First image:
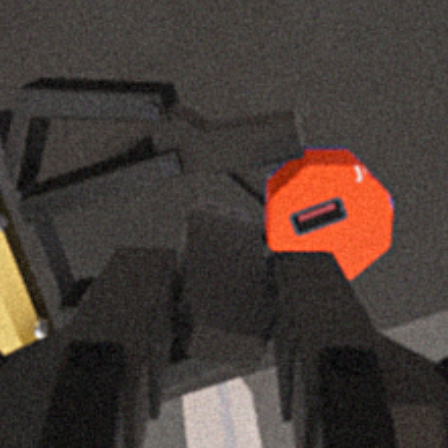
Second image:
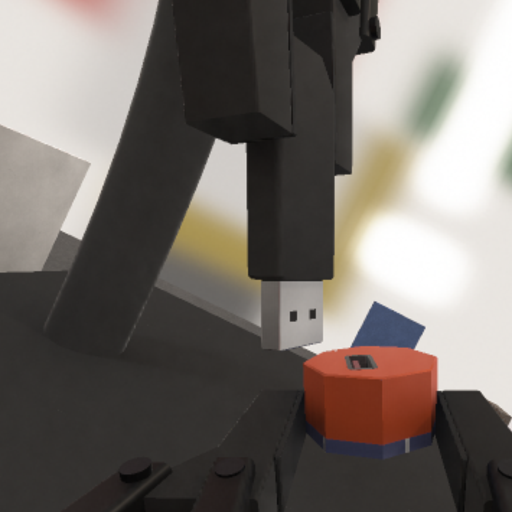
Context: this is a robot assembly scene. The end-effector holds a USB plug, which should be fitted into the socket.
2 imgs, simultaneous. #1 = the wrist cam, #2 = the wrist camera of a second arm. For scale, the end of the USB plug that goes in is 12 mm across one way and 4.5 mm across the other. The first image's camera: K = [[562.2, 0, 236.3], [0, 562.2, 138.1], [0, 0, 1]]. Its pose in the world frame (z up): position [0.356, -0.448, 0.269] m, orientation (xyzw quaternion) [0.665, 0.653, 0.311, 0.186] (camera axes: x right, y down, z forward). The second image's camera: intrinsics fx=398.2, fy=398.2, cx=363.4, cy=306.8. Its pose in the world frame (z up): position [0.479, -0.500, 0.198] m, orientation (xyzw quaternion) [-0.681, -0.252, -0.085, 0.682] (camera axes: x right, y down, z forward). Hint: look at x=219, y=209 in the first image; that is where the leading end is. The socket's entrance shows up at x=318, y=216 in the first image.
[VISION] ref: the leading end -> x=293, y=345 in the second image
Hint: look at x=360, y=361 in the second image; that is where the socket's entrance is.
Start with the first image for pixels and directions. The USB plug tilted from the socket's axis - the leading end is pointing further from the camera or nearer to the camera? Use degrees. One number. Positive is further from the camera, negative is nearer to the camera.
-1
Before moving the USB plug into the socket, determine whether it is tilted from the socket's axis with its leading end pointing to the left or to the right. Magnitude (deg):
2° left
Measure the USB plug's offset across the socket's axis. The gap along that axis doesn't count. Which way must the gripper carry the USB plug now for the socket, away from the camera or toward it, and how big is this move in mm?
Away from the camera, 9.8 mm.
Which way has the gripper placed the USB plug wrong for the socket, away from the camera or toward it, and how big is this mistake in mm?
Toward the camera, 9.8 mm.
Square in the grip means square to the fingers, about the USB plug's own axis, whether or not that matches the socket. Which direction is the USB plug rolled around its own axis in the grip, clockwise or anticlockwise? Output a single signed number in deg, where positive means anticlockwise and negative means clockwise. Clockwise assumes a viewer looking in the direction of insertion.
-14
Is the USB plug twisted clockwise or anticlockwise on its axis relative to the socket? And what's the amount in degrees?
38° clockwise
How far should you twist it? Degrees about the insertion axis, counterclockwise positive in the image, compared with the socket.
+38
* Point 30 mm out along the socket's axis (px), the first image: x=340, y=274
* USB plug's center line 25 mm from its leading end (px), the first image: x=221, y=260
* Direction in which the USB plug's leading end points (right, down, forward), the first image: [-0.05, -0.27, 0.96]
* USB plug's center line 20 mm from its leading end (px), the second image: x=293, y=234
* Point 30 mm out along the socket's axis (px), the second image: x=357, y=235
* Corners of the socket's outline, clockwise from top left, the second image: x=348, y=356, x=367, y=355, x=373, y=367, x=352, y=368
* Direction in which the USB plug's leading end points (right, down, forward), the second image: [-0.01, 1.00, 0.07]
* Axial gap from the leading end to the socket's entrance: 8.8 mm
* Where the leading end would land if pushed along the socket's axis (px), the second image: x=295, y=392
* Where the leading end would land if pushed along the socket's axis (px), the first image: x=220, y=196
